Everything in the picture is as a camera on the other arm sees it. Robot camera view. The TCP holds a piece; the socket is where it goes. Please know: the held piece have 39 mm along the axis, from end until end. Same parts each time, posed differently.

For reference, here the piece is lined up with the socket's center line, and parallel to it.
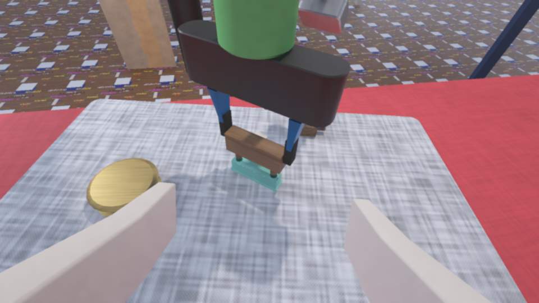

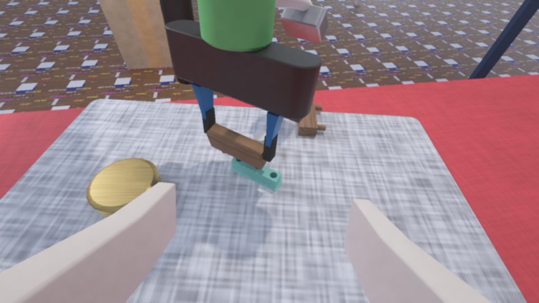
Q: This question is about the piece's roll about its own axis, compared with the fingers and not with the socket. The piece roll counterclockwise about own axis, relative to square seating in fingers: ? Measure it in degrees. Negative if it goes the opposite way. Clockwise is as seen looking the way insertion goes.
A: 0
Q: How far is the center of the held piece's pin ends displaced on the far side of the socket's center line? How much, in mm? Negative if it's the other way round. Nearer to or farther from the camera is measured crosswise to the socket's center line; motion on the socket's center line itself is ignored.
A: 13.2
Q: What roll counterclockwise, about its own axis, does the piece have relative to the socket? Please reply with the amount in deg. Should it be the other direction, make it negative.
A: 0
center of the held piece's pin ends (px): (241, 158)
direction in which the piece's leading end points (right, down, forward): [0.04, 0.56, 0.83]
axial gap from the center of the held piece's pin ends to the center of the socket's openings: 1.0 mm

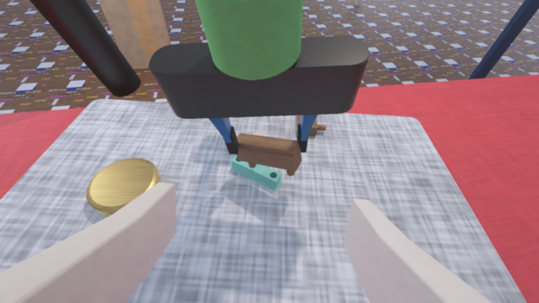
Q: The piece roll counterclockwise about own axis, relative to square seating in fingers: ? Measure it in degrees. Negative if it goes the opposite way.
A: -25
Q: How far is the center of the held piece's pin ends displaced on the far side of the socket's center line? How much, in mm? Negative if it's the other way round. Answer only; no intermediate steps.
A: -14.8
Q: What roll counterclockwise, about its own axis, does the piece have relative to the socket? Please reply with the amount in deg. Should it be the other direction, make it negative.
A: 3
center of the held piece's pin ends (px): (271, 169)
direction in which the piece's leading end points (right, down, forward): [0.19, 0.77, 0.61]
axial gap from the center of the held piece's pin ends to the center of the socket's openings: 14.3 mm

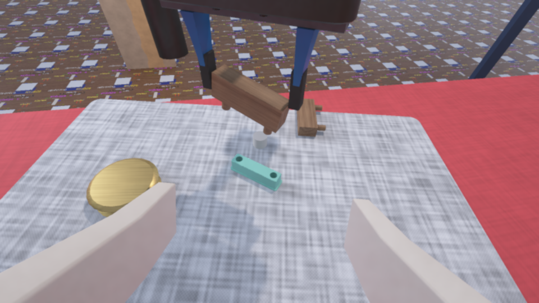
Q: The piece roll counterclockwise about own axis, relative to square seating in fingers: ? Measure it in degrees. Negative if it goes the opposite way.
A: -8
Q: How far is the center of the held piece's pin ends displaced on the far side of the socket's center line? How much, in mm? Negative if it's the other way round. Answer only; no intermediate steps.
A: -1.7
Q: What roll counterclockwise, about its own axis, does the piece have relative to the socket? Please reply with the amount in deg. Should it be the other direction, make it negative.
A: -1
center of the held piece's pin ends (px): (246, 119)
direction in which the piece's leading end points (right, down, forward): [-0.19, 0.60, 0.78]
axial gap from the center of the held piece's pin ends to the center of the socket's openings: 73.9 mm

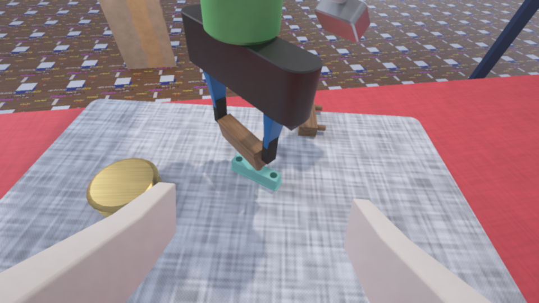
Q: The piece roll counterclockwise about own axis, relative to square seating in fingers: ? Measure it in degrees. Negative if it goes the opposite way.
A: -5
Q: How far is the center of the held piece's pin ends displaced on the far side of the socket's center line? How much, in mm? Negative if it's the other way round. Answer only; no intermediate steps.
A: 8.6
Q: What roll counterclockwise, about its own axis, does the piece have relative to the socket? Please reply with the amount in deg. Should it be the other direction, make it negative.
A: -22
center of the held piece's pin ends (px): (246, 155)
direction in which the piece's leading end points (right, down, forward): [0.09, 0.64, 0.76]
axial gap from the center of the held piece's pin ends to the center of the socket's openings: 10.7 mm
